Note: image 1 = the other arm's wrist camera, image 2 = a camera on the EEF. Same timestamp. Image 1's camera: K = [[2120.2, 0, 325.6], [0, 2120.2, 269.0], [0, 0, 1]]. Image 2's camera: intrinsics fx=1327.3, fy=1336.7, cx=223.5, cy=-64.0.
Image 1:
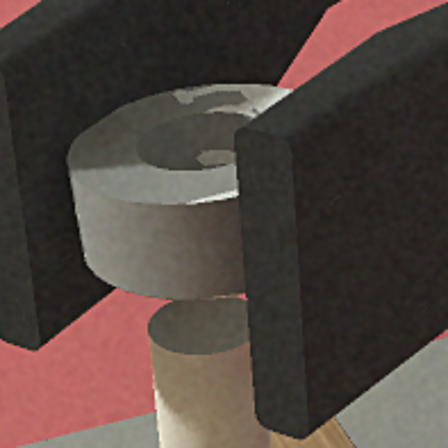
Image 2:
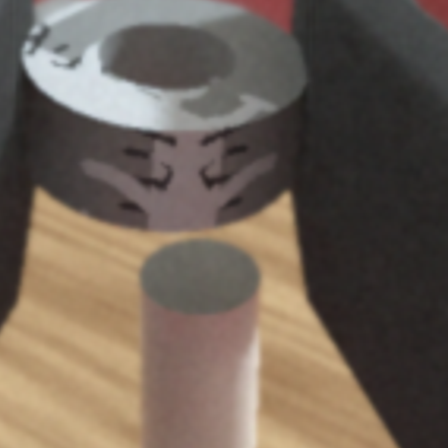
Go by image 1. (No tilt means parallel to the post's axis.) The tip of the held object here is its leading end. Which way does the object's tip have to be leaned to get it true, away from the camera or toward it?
Away
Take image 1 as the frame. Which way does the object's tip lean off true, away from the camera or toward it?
Toward
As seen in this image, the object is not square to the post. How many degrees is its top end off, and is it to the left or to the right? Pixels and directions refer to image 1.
2.9 degrees, to the left
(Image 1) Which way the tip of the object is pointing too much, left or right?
It points too much to the right.
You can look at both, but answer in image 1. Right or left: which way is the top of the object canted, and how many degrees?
Left, 2.9 degrees
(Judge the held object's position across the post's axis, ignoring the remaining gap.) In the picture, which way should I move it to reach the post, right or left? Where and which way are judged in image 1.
left
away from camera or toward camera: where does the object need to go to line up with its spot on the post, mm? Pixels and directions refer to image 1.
away from camera, 3.0 mm
